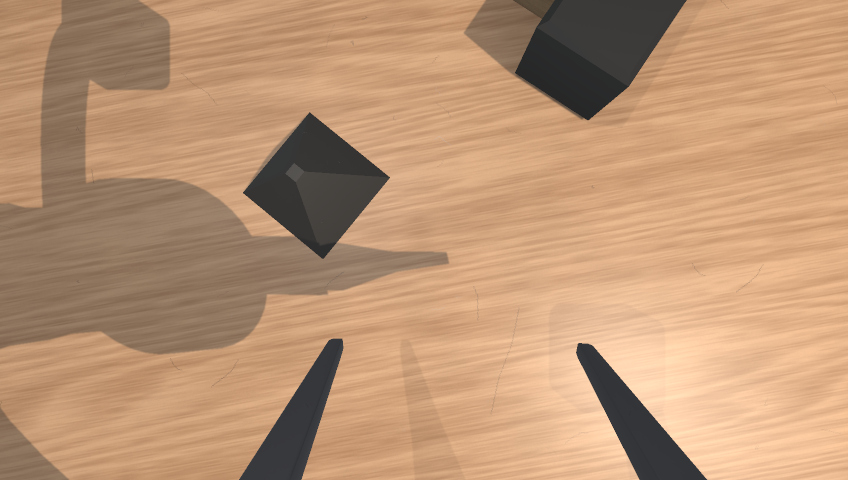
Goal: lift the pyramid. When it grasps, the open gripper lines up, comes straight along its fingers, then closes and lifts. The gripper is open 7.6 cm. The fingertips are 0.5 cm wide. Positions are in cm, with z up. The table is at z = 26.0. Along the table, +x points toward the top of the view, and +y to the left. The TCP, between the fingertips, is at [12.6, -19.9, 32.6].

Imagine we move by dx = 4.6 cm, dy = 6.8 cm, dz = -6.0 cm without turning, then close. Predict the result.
It slips out of the fingers as they lift.
